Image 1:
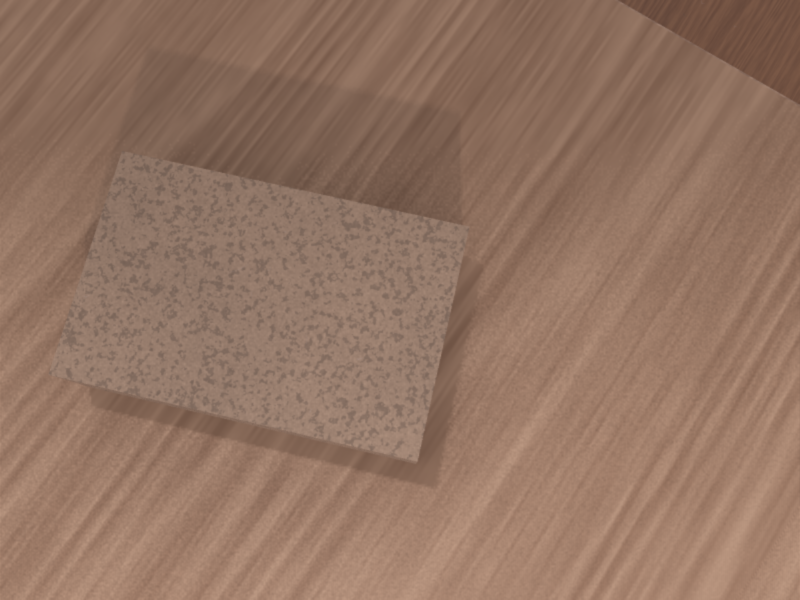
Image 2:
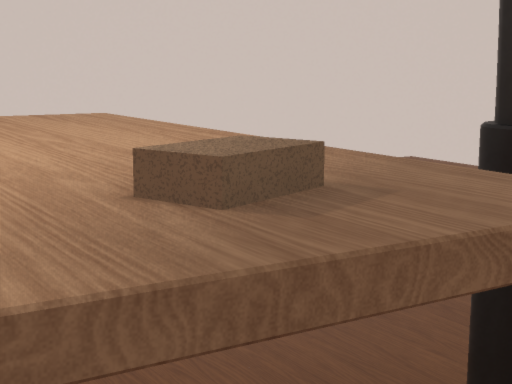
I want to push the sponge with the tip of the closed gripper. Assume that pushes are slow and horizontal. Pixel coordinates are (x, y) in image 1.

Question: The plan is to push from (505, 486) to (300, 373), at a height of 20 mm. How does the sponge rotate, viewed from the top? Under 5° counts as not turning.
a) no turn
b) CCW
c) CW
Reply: c
